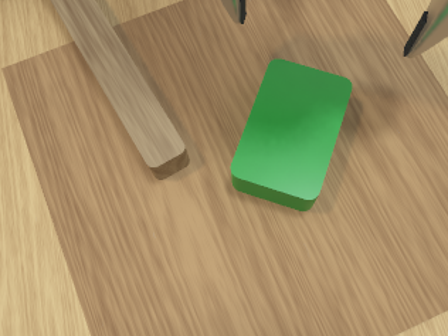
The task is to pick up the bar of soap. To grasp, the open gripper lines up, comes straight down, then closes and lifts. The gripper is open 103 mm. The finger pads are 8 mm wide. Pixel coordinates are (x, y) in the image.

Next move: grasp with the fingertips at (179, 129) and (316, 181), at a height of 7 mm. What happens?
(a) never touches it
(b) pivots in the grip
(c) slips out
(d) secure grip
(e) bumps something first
e
